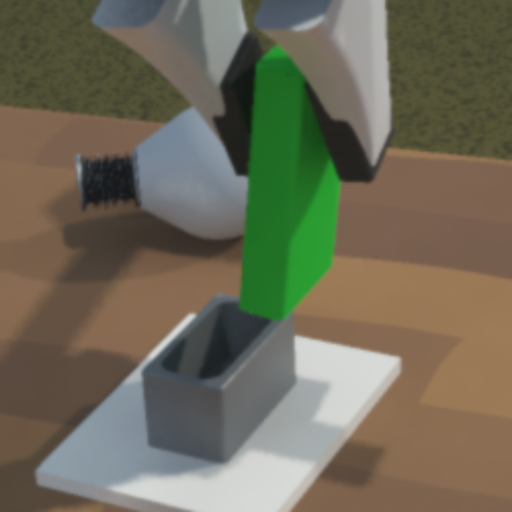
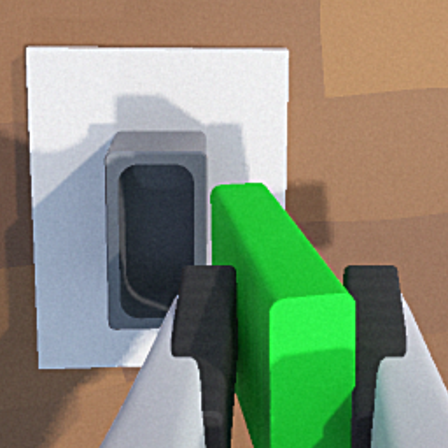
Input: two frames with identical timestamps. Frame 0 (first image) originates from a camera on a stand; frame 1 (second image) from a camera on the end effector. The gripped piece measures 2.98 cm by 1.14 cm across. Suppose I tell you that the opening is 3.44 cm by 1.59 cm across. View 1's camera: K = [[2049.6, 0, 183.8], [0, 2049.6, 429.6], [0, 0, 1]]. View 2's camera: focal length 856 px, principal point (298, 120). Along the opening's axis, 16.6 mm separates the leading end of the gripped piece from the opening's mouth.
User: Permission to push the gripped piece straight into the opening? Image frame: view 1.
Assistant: Not yet. Swing the gripped piece's back end 6° left, pivoting on its tip. Shift the gripped piece 16.2 mm left and 5.8 mm to the far side. Then guide it straight in.
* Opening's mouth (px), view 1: (218, 339)
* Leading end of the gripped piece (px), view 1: (286, 286)
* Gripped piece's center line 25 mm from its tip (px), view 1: (294, 189)
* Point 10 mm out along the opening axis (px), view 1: (216, 302)
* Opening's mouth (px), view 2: (156, 242)
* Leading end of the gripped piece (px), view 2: (240, 257)
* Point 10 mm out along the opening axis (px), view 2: (154, 259)
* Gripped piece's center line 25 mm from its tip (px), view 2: (264, 305)
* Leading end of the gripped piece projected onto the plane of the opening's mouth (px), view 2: (236, 230)
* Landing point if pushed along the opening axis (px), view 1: (288, 348)

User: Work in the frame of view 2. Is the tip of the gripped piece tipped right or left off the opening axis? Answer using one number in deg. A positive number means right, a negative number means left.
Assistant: -6

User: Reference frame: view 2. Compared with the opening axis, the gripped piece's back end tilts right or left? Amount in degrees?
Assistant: 6° right
